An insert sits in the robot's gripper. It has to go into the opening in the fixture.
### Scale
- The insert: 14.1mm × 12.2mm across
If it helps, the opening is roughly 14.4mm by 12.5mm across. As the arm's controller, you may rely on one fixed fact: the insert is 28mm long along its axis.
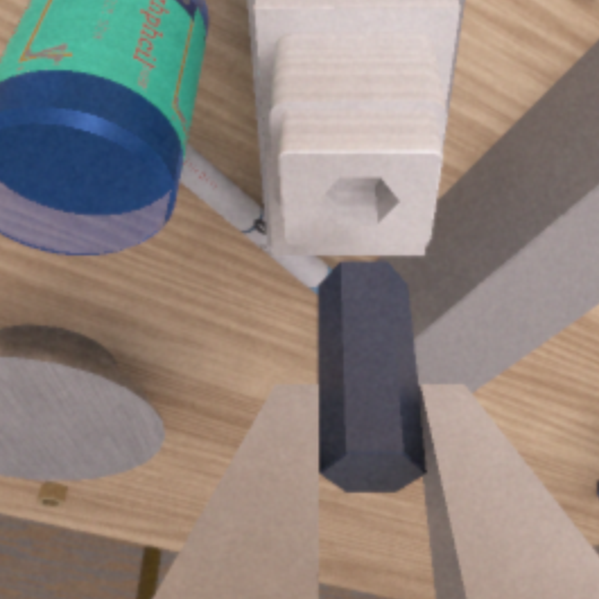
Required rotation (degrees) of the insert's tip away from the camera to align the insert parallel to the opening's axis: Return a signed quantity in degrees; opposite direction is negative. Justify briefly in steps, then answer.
If it were straight, the insert would be seen about 56° from end-on
It's seen about 56° from end-on
Its back end leans 56 - 56 = 0°
Final answer: 0

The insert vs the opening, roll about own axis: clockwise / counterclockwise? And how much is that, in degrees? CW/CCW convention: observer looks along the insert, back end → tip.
0 deg

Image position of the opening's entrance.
(358, 201)

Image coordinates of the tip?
(362, 283)

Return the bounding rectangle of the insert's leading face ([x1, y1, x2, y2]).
[320, 259, 405, 305]

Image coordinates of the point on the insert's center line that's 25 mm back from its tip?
(371, 449)

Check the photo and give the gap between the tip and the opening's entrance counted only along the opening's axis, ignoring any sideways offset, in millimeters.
16.3 mm

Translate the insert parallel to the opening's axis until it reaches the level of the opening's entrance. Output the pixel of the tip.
(358, 201)

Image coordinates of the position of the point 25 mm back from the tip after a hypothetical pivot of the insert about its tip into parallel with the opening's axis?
(371, 449)

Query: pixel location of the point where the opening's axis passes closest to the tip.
(363, 283)
